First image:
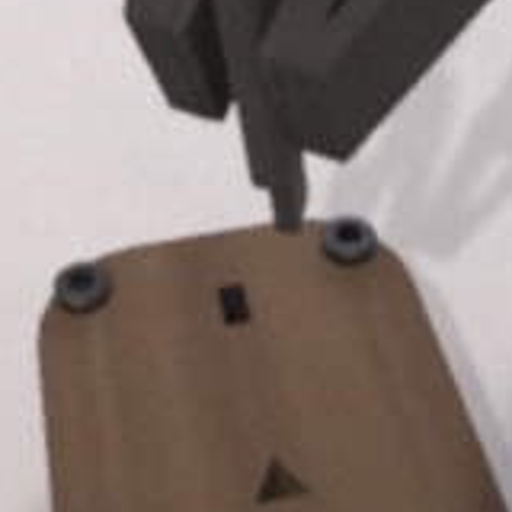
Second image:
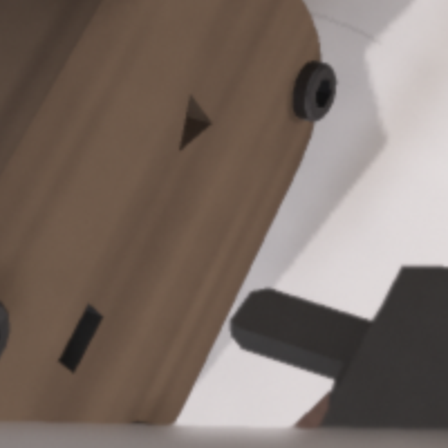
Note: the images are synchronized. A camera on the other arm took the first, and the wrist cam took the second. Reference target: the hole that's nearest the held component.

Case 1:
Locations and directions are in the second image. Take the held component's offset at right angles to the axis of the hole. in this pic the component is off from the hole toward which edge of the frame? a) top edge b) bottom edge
a

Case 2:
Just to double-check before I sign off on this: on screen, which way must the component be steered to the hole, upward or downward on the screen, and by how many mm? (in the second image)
Downward, 5.9 mm

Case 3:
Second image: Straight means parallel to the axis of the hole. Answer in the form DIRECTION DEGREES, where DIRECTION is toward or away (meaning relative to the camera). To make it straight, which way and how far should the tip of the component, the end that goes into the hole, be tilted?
away 6

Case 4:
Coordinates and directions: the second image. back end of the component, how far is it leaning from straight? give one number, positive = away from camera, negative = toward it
+6°

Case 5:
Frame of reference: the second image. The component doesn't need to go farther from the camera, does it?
Yes, it does.

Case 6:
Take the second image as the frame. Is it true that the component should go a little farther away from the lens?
Yes

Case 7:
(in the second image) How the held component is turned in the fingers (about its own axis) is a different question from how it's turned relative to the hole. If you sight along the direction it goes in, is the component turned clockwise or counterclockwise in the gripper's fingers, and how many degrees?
Counterclockwise, 12 degrees

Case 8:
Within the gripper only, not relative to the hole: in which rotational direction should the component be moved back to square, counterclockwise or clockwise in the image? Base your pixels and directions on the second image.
Clockwise

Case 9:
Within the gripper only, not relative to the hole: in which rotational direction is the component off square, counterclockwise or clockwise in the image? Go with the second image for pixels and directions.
Counterclockwise

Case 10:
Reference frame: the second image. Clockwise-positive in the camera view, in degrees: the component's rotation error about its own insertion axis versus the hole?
25°

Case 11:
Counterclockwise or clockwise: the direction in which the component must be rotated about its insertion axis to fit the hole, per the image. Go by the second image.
counterclockwise
